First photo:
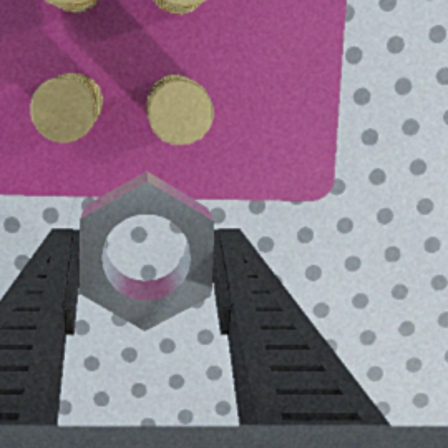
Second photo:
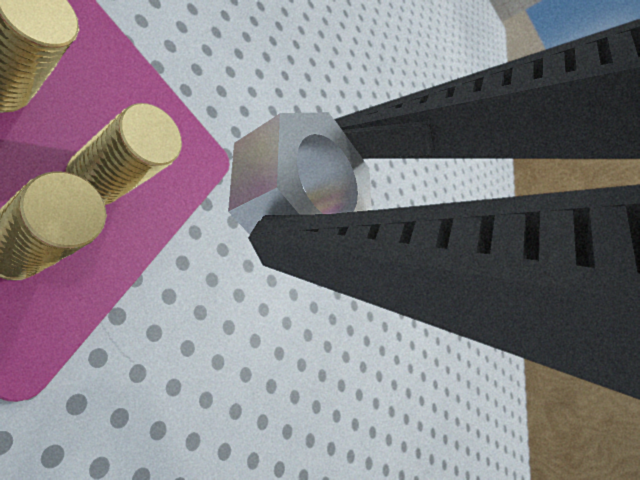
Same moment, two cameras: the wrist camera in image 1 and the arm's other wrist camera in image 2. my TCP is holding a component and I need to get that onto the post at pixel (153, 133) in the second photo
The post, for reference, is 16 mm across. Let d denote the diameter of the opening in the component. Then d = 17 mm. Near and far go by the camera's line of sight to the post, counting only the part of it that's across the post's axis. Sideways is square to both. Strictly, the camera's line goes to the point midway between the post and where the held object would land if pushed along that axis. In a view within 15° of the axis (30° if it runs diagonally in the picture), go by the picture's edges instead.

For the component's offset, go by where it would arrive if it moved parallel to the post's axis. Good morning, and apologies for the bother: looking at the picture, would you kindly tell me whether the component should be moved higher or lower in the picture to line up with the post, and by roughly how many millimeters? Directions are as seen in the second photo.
Higher, by 26 mm

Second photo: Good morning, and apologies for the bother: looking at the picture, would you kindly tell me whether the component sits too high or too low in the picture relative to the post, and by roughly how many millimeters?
Too low, by 26 mm

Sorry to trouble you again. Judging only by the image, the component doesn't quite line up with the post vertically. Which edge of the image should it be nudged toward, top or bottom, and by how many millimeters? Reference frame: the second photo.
Top, 26 mm
